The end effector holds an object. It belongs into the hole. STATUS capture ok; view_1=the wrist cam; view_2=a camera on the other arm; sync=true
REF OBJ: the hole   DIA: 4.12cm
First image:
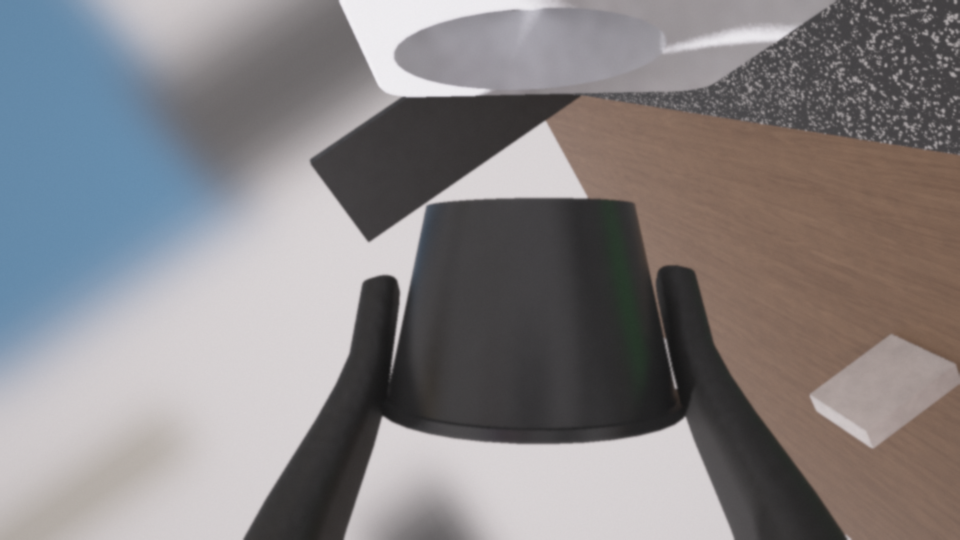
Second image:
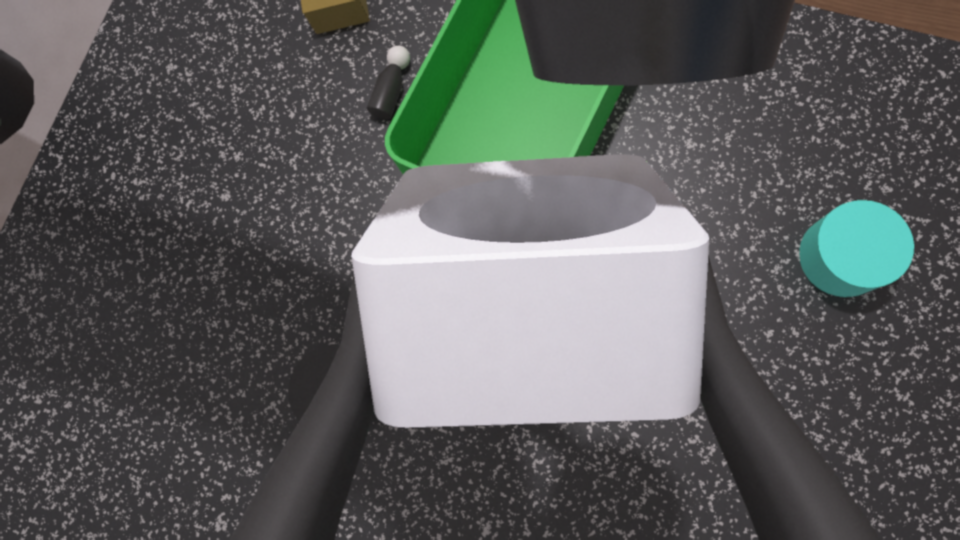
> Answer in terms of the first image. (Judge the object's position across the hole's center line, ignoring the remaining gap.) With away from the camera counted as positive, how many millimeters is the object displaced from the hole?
19.6 mm

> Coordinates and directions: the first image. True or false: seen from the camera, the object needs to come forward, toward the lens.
True
